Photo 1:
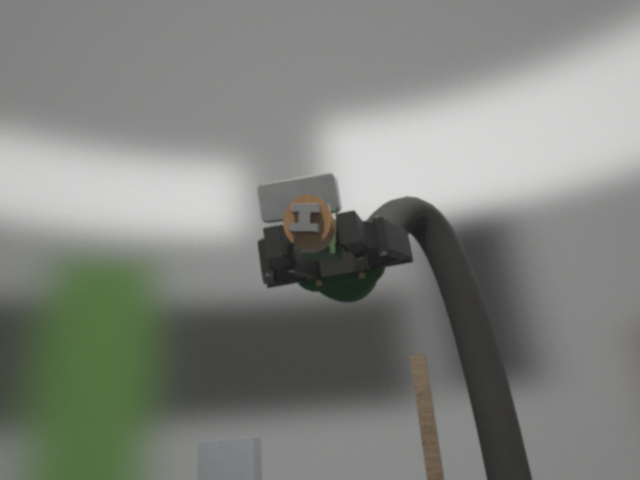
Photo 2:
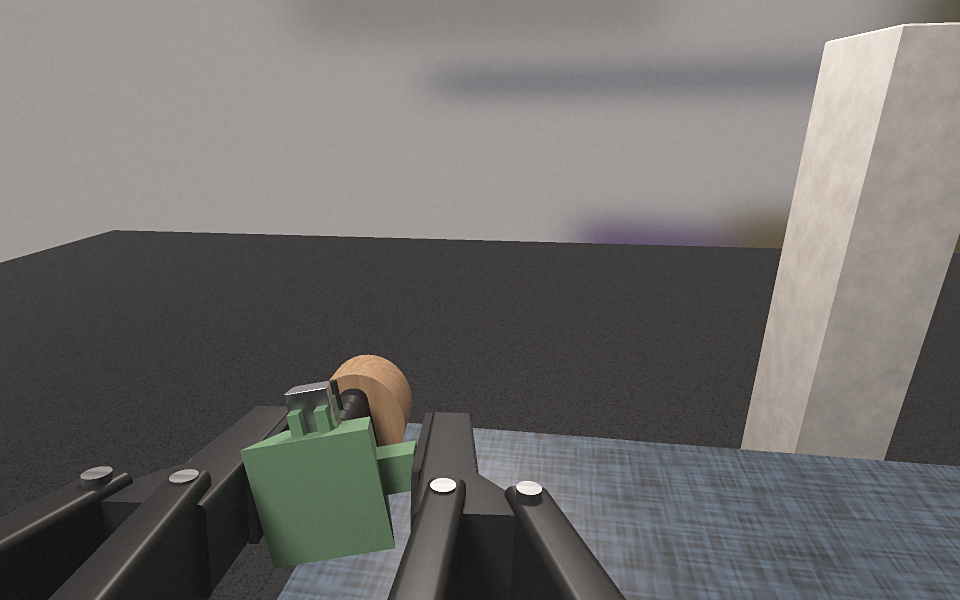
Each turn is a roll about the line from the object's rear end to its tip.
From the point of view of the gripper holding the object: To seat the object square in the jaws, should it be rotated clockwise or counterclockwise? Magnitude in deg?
Clockwise, 12°
